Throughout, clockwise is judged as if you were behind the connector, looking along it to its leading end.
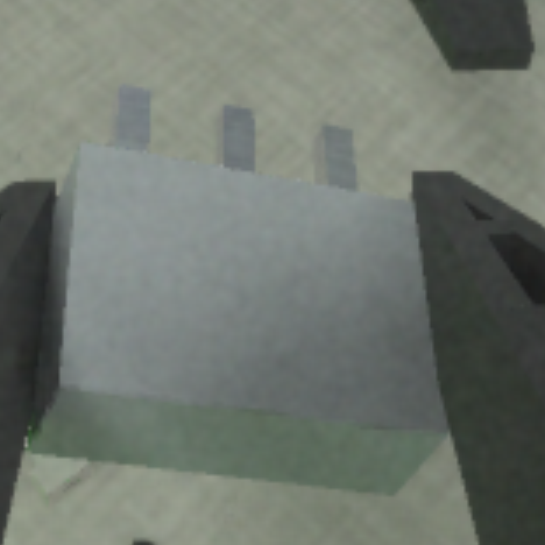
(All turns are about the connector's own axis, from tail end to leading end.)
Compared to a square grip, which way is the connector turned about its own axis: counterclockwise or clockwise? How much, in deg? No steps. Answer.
clockwise, 18.8°
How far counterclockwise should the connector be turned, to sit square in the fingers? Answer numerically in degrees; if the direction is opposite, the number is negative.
18.8
